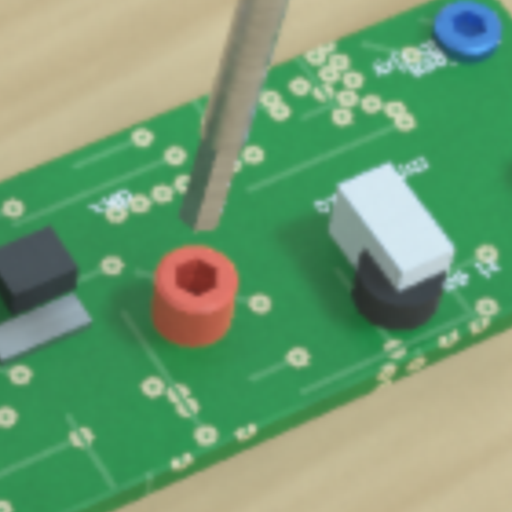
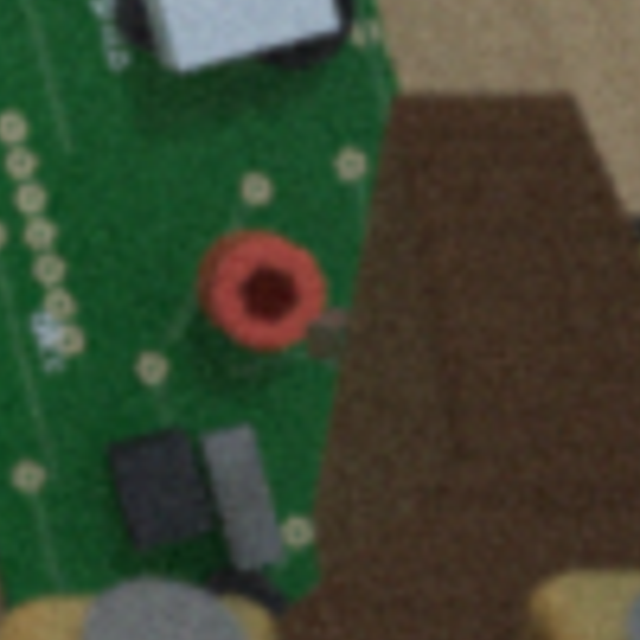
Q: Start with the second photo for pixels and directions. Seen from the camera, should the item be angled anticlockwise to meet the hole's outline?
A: Yes

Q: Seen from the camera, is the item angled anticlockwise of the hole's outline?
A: No

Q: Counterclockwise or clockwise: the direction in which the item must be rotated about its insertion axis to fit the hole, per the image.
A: counterclockwise

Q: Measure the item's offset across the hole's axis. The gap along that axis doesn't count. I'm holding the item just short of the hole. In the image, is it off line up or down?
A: down

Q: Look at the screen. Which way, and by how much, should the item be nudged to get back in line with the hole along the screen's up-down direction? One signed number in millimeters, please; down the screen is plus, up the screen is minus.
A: -1.2 mm

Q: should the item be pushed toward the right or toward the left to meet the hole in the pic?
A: toward the left

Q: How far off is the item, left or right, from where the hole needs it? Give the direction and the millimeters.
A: 1.4 mm right

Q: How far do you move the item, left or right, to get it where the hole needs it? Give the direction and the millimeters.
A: 1.4 mm left
